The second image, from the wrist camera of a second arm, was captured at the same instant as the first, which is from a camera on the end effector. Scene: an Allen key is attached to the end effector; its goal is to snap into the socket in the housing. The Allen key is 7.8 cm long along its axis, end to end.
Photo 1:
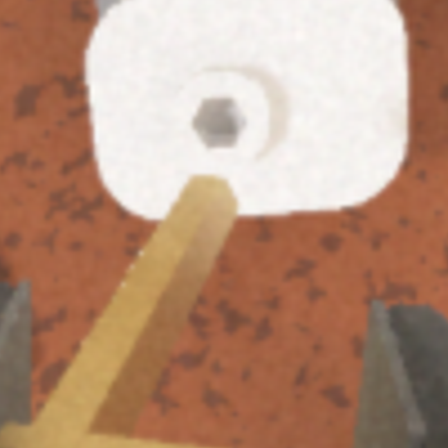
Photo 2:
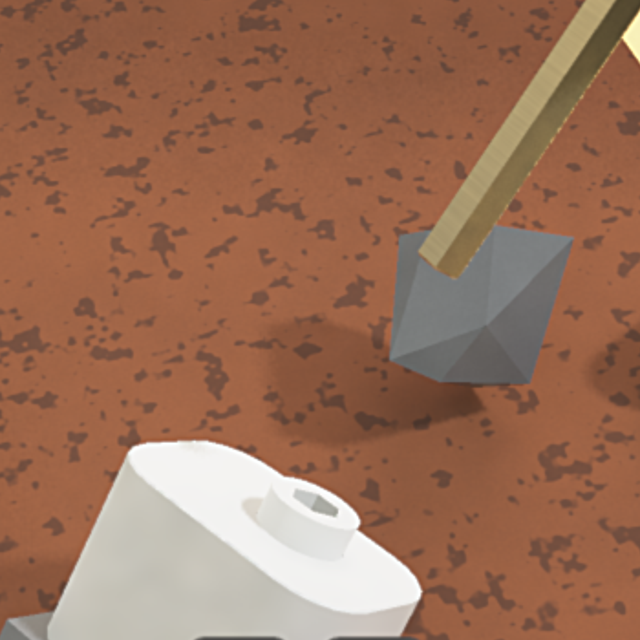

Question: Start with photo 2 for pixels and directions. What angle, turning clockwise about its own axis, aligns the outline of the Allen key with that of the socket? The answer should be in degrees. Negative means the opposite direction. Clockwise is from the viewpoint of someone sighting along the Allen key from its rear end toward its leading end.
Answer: -8
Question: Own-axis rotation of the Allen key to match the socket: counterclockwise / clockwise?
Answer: Counterclockwise
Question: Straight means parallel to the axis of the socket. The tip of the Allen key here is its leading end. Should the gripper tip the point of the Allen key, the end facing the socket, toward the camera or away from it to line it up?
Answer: Toward the camera
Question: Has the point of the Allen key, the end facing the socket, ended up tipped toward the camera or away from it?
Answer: Away from it
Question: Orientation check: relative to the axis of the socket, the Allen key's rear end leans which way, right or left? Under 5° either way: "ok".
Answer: Right
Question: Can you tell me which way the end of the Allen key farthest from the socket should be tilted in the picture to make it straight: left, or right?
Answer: Left
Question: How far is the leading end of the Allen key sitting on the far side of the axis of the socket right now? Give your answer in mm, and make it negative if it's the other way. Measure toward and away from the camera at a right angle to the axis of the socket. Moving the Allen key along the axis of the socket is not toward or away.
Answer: +0.9
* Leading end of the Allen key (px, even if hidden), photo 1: (207, 202)
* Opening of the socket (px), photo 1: (219, 122)
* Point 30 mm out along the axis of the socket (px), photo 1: (211, 169)
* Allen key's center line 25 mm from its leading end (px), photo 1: (169, 270)
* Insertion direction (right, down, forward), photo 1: [0.09, -0.43, 0.90]
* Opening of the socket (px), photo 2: (315, 502)
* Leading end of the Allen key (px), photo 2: (438, 265)
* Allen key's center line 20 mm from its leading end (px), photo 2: (510, 158)
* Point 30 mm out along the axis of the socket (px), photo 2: (397, 340)
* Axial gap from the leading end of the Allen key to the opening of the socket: 43.3 mm
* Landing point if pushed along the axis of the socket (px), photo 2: (319, 502)
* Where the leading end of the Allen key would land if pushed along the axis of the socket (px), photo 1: (219, 129)
